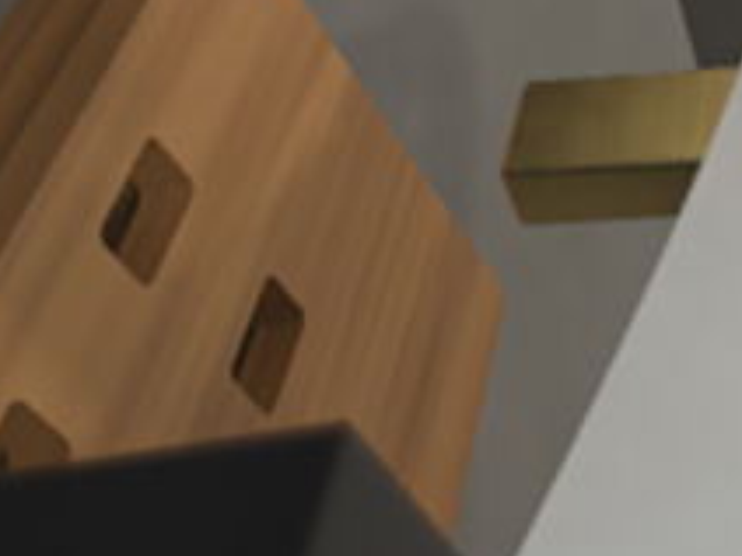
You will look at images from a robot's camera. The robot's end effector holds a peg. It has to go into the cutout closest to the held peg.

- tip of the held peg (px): [519, 152]
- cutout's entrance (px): [149, 210]
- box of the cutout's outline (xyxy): [95, 131, 197, 292]
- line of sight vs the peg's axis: 72°
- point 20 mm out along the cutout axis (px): [334, 177]
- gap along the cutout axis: 40.4 mm
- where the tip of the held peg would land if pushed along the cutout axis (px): [131, 221]
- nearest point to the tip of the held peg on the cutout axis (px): [530, 142]
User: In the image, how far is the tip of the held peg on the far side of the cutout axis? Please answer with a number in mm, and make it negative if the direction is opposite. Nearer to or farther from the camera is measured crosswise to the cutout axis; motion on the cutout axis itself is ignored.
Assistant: -2.6
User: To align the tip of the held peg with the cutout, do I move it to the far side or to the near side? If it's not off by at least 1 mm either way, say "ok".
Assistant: far side
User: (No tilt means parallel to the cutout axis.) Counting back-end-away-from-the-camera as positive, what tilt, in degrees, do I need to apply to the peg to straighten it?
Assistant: -6 degrees
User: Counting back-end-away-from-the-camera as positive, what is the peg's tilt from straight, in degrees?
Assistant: 6 degrees
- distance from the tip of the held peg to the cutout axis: 2.7 mm
